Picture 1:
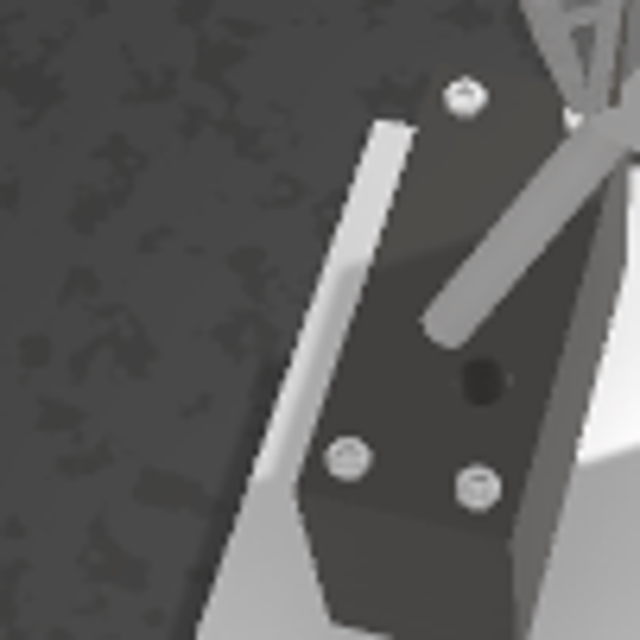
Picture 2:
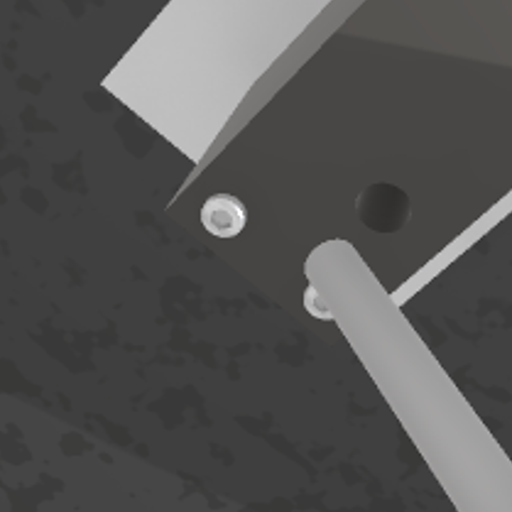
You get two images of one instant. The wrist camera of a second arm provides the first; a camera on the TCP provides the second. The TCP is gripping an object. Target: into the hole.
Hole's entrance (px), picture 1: (481, 381)
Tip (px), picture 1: (444, 327)
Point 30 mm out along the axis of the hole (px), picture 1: (470, 256)
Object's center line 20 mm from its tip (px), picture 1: (527, 226)
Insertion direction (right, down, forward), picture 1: [0.08, 0.51, 0.86]
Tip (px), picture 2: (330, 262)
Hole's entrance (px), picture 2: (383, 208)
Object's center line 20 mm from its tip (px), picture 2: (412, 381)
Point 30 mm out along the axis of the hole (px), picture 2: (341, 356)
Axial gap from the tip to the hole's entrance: 15.2 mm
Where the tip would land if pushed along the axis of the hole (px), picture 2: (353, 198)
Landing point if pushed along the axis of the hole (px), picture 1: (451, 386)

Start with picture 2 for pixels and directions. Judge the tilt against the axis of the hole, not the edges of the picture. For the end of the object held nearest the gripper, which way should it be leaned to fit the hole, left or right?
left

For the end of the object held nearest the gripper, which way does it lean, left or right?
right

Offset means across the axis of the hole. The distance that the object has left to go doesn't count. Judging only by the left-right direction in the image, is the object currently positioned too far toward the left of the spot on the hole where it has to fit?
Yes

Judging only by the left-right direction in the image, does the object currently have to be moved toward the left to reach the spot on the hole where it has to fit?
No

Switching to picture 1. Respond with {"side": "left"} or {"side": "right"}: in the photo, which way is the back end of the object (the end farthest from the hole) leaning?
{"side": "right"}

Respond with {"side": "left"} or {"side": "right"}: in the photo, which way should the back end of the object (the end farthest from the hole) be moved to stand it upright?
{"side": "left"}

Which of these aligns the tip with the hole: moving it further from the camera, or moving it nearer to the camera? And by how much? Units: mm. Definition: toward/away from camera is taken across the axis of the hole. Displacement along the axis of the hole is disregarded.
0.3 mm further
